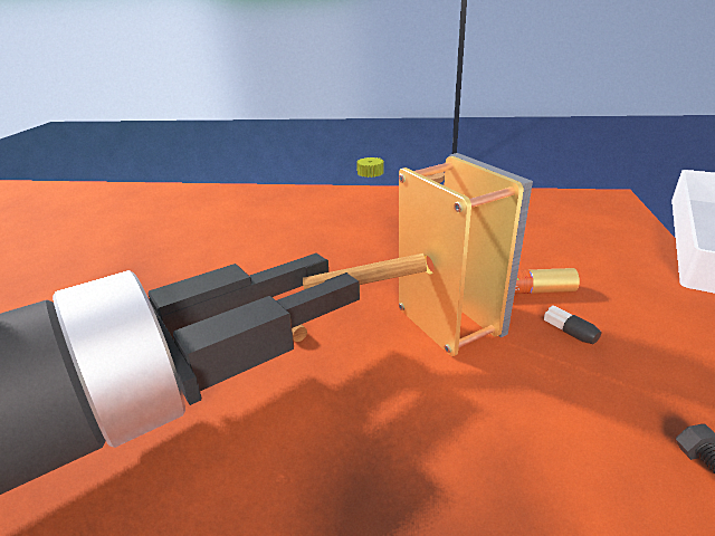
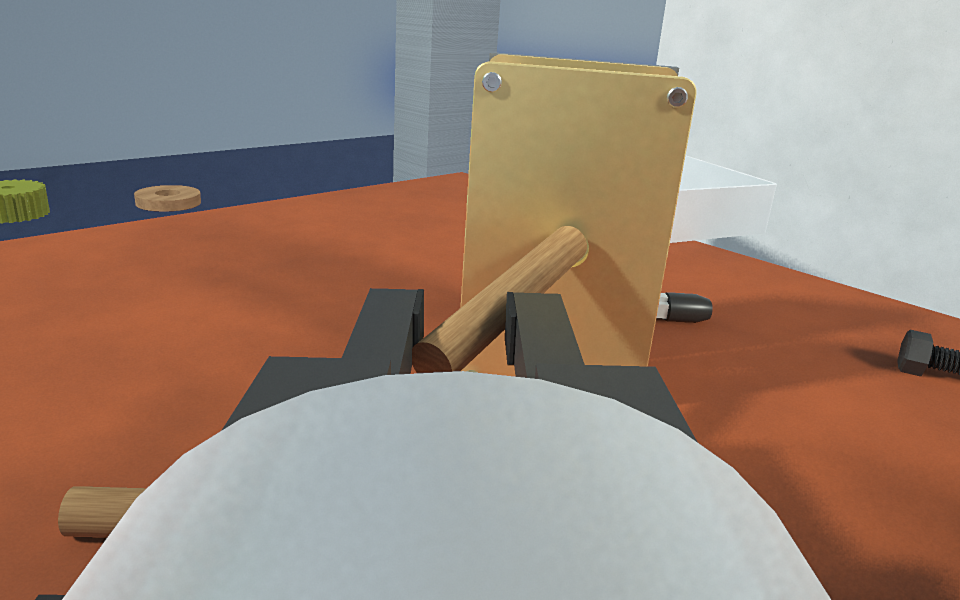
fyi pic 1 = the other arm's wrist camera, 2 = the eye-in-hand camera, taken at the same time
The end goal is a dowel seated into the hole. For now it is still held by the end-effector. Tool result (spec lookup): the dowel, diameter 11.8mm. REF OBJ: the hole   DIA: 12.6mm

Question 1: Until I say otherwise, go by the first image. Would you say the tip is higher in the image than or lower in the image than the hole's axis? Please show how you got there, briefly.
Tip at x=424, y=262, hole at x=427, y=264
Gap along the axis ≈ 2.7 mm
Pushed straight in, it lands at x=427, y=261
Its miss has a component of 3.5 px up in the image
Scale that way ≈ 1.58 px/mm
Offset = 3.5 / 1.58 = 2.2 mm
Answer: higher

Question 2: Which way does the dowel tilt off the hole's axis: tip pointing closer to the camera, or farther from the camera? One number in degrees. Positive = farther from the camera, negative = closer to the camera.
-24

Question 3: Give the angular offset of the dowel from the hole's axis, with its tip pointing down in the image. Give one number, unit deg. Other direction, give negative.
8

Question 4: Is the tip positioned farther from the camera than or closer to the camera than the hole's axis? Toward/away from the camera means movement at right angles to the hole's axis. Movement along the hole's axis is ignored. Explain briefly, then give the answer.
The first image: tip at x=424, y=262, hole at x=427, y=264
The second image: tip at x=569, y=243, hole at x=569, y=248
Let g be the gap along the axis, d the offset away from the first image's camera, and s the offset downward in the first image
s ≈ -2.2 mm
In the first image it looks 1.5 mm out along the axis: 0.85 g + 0.52 d = 1.5
In the second image it looks 0.1 mm across the axis (right is positive): -0.86 d + 0.51 s = 0.1
Solving: g = 2.6 mm, d = -1.4 mm
Answer: closer
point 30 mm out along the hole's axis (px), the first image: x=387, y=278
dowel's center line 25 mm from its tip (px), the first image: x=385, y=270
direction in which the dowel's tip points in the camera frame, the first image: [0.98, -0.20, -0.02]
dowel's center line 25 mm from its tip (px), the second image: x=533, y=275
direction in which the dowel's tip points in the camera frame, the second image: [0.51, -0.42, 0.75]
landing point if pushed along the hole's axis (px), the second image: x=569, y=240

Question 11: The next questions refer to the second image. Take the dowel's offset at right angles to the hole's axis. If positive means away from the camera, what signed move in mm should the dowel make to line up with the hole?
+2.7 mm

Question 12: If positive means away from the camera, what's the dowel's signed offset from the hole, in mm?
-2.7 mm
